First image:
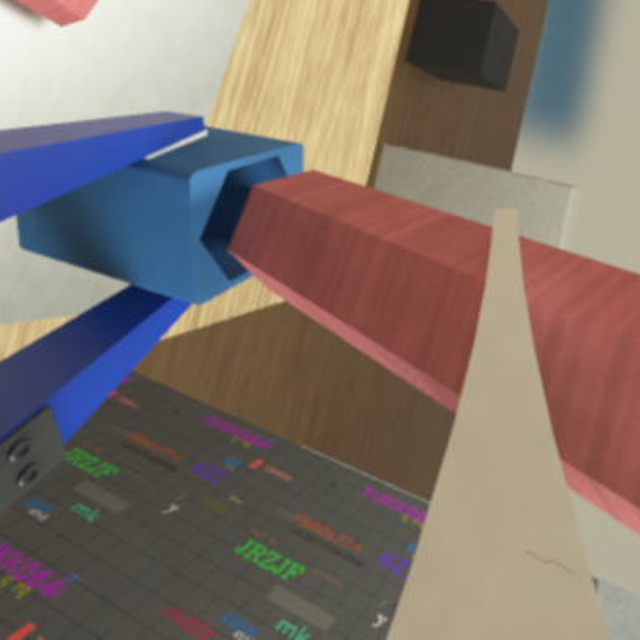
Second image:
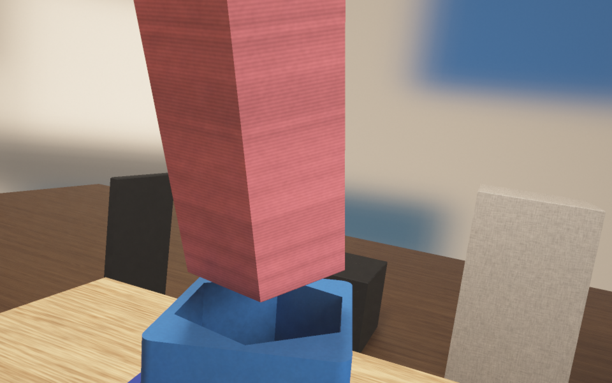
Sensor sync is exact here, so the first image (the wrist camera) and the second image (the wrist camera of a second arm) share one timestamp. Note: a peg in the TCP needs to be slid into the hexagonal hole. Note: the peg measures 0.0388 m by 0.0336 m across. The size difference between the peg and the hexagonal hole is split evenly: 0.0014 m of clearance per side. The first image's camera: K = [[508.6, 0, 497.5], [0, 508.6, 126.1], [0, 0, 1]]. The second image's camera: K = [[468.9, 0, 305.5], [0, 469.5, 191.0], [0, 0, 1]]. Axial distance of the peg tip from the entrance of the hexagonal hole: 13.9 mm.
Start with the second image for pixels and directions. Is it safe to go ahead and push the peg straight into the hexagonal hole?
Not yet. Tilt the peg's tail end 7° right and 21° away from the camera, pivoting on its tip. Roll it 4° clockwise, as seen from its tail end. Then push it straight in.
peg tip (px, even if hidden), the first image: (289,226)
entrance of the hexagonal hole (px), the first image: (254,216)
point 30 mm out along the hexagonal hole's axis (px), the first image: (332,235)
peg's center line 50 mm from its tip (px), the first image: (388,274)
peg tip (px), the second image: (270,248)
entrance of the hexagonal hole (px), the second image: (264,304)
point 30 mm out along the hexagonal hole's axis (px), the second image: (272,179)
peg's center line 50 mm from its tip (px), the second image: (249,23)
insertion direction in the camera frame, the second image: [-0.07, 0.99, 0.14]
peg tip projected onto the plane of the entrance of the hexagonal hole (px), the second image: (266,305)
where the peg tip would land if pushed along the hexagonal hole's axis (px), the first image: (254,218)
